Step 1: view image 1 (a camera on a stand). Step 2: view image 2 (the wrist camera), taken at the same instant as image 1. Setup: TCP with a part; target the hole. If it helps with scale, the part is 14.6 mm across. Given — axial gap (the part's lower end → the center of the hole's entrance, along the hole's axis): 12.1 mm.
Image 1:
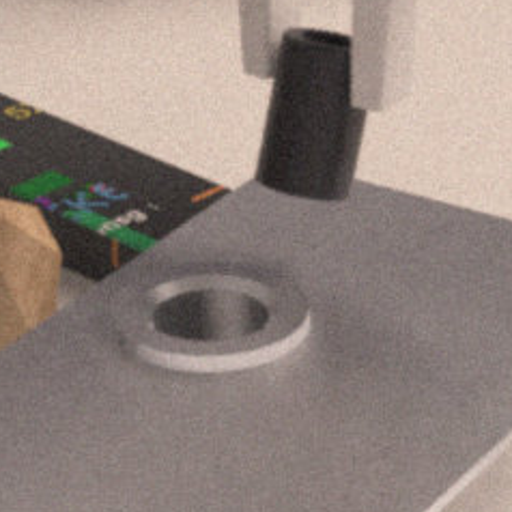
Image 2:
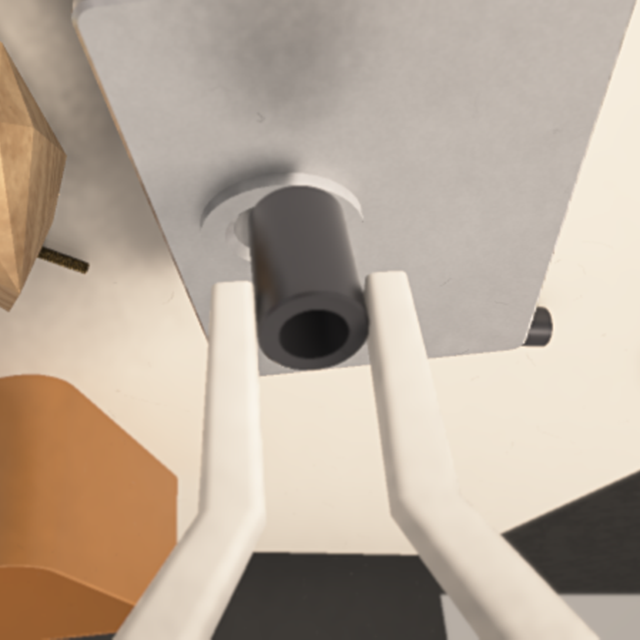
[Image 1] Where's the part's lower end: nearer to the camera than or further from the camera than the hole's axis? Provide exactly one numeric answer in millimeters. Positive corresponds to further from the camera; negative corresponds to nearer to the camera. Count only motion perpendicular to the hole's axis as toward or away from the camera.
15
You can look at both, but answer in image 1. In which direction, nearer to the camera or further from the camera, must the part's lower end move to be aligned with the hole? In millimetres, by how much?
Nearer, 15 mm
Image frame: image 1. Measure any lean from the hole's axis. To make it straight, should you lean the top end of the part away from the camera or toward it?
toward
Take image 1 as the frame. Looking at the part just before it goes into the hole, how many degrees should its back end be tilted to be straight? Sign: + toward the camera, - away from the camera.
+12°
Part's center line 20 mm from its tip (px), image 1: [328, 56]
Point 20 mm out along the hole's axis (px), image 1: [206, 183]
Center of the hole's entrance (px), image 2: [282, 235]
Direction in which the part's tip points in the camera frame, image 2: [-0.09, -0.65, 0.75]
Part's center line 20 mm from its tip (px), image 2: [311, 320]
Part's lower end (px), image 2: [296, 225]
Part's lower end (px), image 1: [302, 186]
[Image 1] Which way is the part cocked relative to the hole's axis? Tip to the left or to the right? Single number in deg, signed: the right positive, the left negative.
-12
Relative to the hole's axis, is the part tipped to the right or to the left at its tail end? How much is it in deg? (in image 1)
Right, 12°
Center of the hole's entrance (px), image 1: [210, 307]
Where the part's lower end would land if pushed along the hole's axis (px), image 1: [303, 258]
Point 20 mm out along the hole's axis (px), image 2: [290, 335]
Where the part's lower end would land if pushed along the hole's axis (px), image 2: [290, 162]
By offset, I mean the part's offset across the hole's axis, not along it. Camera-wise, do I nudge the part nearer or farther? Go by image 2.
farther
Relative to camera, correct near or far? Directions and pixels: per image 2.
Far
